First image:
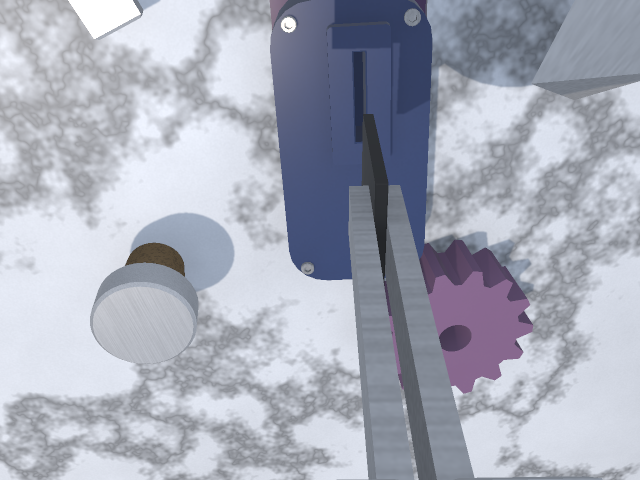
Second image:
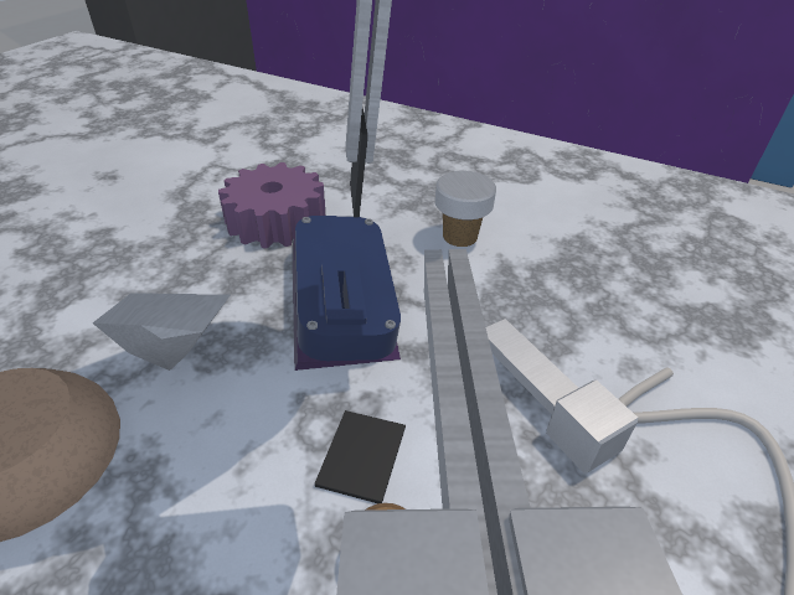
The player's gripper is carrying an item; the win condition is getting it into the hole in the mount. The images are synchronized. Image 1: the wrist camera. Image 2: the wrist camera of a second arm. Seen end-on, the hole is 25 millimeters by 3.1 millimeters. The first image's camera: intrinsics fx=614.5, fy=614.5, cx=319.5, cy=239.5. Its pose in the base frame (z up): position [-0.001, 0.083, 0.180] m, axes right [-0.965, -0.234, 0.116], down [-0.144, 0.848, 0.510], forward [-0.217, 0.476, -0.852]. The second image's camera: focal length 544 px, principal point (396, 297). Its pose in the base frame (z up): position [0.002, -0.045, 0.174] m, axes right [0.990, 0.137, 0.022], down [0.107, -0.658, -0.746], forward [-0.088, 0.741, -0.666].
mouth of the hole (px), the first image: (360, 99)
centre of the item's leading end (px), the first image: (366, 168)
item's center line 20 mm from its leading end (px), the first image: (374, 214)
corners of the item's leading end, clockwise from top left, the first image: (362, 113), (373, 113), (370, 218), (361, 218)
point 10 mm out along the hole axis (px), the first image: (362, 111)
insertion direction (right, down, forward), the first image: [0.00, -0.52, 0.85]
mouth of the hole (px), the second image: (343, 288)
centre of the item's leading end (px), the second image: (354, 200)
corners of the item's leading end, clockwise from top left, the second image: (349, 184), (355, 184), (359, 218), (353, 217)
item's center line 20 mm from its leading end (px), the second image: (359, 151)
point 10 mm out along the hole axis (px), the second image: (345, 270)
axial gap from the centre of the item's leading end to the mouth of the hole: 43.3 mm
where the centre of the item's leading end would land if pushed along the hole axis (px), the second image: (345, 287)
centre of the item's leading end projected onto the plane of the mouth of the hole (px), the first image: (356, 101)
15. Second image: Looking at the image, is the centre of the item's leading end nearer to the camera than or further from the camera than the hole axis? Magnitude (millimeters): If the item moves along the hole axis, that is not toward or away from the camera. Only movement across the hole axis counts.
further, 0.7 mm
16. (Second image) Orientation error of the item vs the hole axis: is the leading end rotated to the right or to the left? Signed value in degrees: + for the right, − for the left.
0
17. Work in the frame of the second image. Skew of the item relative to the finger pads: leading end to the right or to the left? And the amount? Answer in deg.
0°
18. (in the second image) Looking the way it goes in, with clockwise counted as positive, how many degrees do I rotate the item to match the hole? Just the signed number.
-2
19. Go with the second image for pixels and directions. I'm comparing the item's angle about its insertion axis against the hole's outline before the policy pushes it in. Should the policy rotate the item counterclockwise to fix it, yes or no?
Yes.
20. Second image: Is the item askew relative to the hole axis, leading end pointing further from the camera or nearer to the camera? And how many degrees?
0°
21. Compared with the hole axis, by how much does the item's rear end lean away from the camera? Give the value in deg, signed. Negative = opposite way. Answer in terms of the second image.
0
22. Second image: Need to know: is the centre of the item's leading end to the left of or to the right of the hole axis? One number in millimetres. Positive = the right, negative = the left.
1.0
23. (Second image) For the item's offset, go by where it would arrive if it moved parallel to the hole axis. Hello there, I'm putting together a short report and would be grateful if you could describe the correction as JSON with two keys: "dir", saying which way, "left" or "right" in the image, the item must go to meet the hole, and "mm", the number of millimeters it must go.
{"dir": "left", "mm": 1.0}
